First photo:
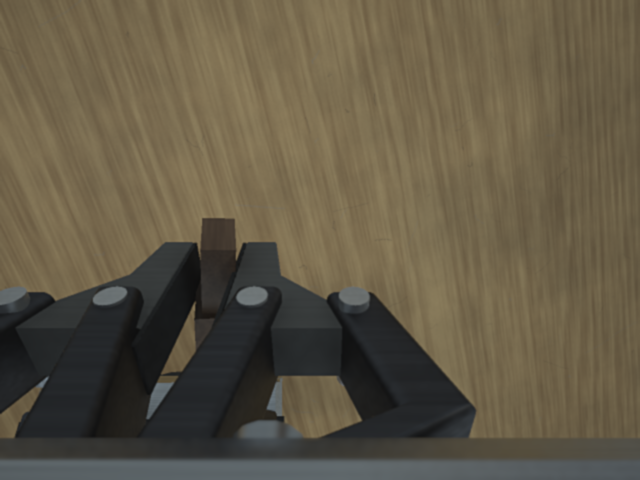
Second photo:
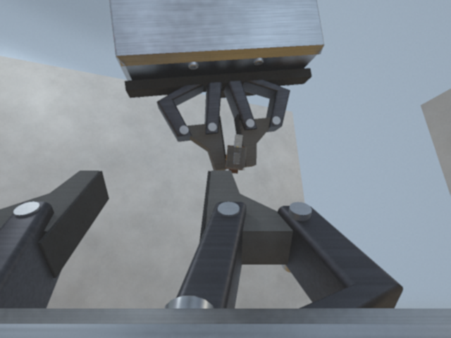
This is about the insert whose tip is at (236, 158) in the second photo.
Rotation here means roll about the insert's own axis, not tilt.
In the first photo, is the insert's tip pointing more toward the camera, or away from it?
Away
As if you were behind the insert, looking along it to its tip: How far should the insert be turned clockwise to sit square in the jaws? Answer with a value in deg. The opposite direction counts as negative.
12
